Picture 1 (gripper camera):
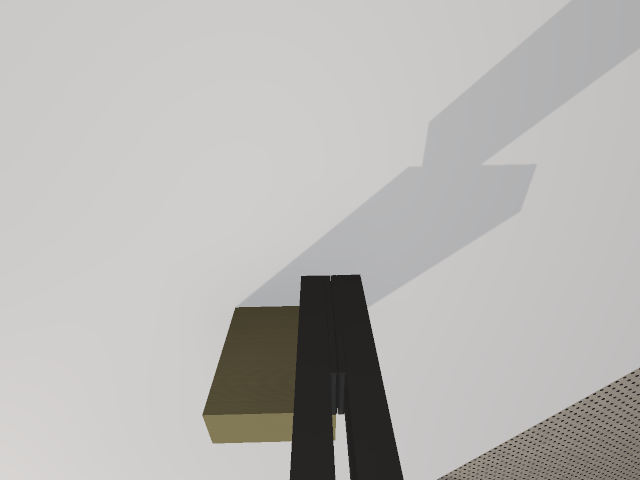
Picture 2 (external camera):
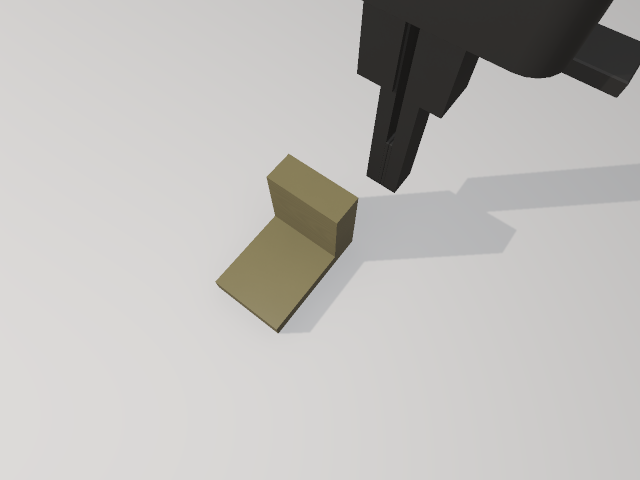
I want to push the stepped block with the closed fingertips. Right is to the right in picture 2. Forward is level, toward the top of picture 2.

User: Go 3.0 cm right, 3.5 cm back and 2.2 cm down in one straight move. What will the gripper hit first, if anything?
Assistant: Nothing
